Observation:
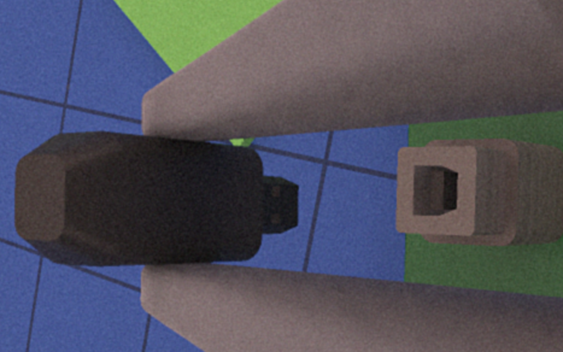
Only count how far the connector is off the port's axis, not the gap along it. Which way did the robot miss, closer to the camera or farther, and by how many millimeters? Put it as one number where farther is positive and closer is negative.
+5 mm

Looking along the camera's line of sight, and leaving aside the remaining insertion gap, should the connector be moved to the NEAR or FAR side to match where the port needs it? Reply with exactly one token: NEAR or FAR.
NEAR

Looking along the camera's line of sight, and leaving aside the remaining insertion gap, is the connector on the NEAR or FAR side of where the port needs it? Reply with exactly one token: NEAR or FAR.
FAR

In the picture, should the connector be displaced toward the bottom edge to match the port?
No
